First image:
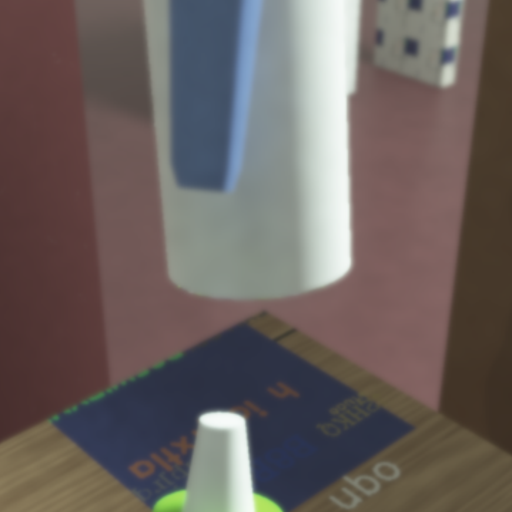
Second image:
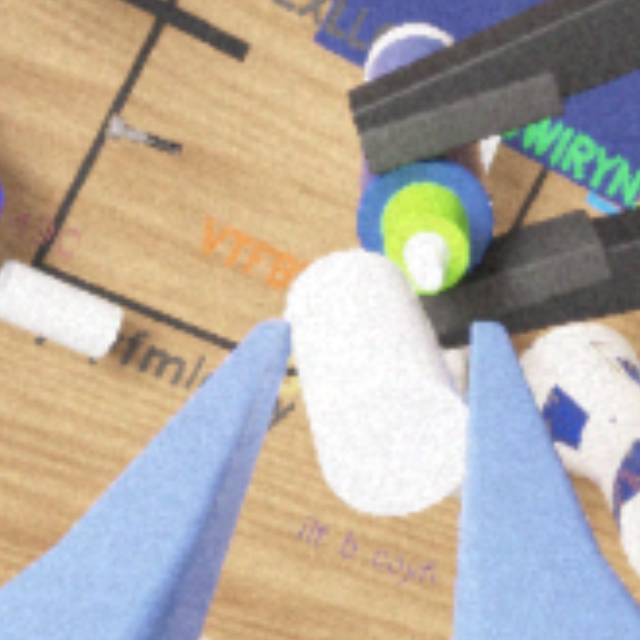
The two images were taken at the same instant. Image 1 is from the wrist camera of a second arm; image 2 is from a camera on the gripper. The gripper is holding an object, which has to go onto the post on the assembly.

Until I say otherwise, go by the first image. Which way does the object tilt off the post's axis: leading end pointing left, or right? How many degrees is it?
6.0 deg right

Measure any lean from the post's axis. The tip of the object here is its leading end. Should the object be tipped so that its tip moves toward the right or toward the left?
Its tip should move toward the left.

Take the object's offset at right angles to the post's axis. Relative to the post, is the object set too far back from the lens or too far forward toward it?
Too far back from the lens, 9.8 mm.

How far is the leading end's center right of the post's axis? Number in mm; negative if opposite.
2.7

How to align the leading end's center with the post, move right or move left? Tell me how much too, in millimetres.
2.7 mm left

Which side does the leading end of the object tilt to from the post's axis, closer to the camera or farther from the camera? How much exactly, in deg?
8.4 deg farther

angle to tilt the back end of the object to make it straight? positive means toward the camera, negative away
-8.4°
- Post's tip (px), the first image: (222, 419)
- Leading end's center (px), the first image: (258, 269)
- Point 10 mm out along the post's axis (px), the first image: (227, 310)
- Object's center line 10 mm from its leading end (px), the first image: (252, 166)
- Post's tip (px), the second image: (428, 276)
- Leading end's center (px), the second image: (351, 310)
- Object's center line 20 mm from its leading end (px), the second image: (376, 382)
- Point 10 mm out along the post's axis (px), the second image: (429, 303)
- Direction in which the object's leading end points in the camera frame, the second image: [-0.24, -0.39, 0.89]
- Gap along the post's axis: 11.9 mm
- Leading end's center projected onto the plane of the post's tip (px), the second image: (354, 278)
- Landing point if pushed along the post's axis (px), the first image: (252, 388)

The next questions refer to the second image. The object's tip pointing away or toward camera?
toward

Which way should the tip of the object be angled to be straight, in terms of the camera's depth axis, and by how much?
Away from the camera, 3.4°

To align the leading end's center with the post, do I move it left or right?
Right

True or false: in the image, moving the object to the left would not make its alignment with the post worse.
False
